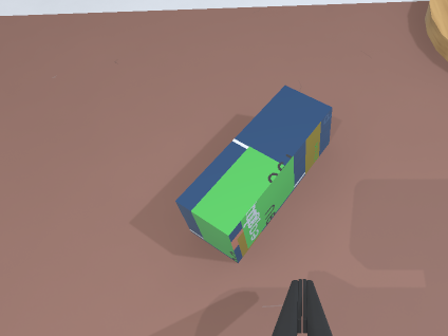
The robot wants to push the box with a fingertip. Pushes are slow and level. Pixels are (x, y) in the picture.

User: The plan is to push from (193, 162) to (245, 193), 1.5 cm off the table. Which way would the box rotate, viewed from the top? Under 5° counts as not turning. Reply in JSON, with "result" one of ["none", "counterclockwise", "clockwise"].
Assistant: {"result": "counterclockwise"}
